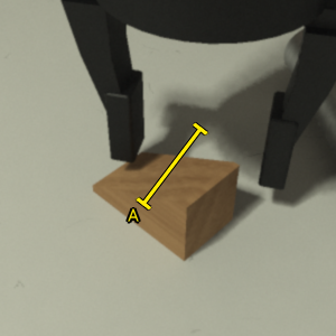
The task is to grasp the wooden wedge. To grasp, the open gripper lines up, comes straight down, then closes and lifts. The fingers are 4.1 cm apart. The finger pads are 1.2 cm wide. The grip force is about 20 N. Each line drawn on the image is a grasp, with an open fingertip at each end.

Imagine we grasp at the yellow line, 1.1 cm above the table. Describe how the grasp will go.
A finger hits the wooden wedge on the way in.
